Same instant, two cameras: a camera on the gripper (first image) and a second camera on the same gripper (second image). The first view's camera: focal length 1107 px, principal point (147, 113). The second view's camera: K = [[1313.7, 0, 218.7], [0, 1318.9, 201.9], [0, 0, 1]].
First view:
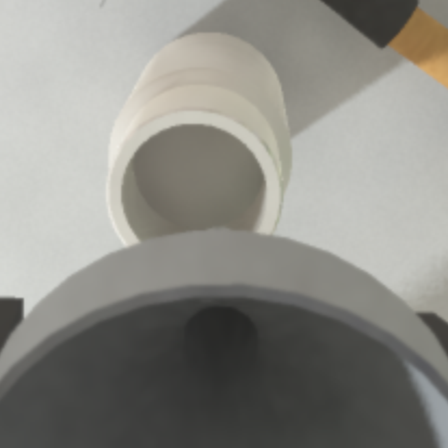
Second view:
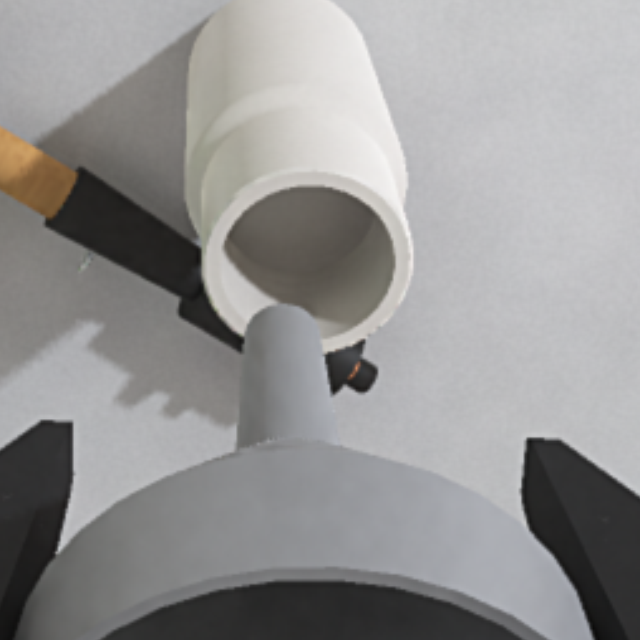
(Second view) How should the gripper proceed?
It's lined up and straight, so guide it straight in.
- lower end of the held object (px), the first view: (219, 257)
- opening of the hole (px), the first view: (193, 195)
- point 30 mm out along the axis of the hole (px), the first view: (180, 276)
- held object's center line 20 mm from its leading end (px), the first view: (220, 331)
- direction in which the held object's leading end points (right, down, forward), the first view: [0.06, -0.22, 0.97]
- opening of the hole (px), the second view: (307, 265)
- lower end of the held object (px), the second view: (282, 337)
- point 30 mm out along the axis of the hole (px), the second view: (332, 431)
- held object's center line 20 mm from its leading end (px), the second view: (288, 464)
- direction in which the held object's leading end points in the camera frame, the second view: [0.02, -0.41, 0.91]
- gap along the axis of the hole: 18 mm
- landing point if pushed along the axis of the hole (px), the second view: (273, 248)
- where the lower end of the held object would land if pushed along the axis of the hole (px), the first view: (222, 211)
